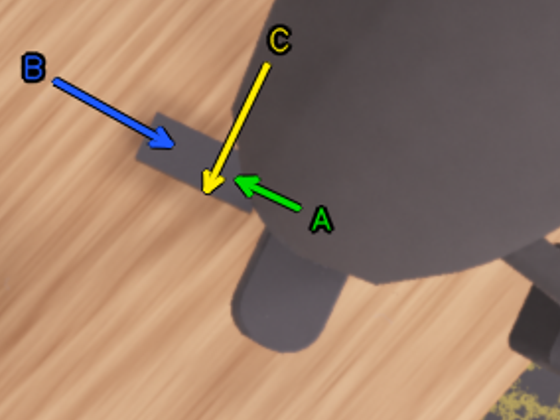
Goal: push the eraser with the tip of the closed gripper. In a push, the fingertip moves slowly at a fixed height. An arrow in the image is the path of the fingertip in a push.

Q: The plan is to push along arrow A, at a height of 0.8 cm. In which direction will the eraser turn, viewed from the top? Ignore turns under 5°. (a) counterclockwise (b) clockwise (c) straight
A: c
